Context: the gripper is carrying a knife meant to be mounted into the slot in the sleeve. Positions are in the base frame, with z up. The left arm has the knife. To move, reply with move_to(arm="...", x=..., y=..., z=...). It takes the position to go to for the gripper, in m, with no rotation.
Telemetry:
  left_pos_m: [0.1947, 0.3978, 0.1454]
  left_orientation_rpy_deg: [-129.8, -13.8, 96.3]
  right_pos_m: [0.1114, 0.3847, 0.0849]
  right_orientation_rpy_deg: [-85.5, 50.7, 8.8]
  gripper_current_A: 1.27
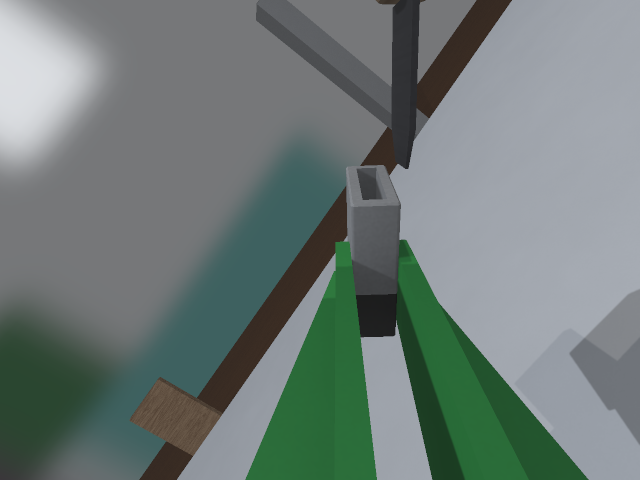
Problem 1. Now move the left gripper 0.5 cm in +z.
move_to(arm="left", x=0.1947, y=0.3978, z=0.1504)
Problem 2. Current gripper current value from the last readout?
1.27 A
